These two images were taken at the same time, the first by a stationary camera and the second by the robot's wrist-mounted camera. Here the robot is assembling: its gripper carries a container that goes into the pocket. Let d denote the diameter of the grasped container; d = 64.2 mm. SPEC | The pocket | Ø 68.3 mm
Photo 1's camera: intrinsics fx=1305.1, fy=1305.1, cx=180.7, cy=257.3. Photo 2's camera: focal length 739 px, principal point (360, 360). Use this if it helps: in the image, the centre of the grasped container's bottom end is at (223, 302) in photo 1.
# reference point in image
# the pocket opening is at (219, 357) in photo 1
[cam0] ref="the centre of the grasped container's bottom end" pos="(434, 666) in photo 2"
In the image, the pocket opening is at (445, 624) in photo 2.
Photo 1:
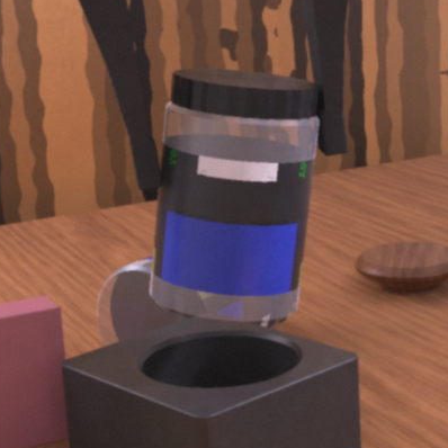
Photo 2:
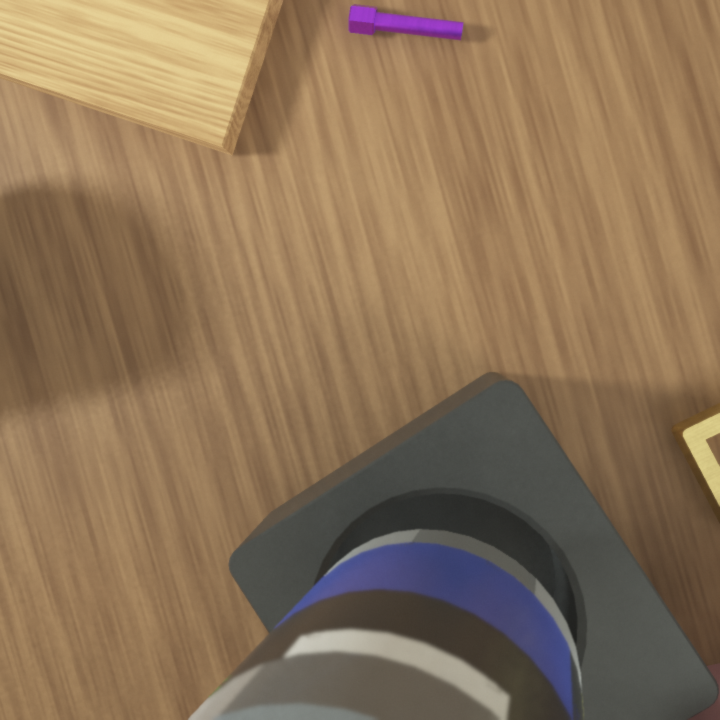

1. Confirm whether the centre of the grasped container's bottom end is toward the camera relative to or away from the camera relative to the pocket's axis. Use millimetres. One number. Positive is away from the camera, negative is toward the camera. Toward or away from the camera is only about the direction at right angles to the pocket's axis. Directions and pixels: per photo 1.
0.3
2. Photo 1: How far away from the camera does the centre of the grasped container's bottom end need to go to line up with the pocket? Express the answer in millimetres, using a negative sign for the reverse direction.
-0.3
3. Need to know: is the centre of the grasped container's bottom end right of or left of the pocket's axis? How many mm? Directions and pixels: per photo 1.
Right, 2.9 mm
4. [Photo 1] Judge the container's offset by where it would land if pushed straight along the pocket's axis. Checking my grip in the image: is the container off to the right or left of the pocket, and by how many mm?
Right, 2.9 mm
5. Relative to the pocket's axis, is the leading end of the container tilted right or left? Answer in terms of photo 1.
Left
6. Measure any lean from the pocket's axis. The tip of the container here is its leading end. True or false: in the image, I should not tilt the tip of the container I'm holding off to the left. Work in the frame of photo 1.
True
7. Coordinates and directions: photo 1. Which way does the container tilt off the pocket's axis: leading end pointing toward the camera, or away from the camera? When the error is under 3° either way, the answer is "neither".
neither
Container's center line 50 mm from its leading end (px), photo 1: (234, 189)
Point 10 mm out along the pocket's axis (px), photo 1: (218, 335)
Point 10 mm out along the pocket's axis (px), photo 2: (446, 640)
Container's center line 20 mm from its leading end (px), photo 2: (418, 709)
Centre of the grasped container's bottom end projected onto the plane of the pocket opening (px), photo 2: (434, 624)
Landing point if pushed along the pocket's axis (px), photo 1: (226, 356)
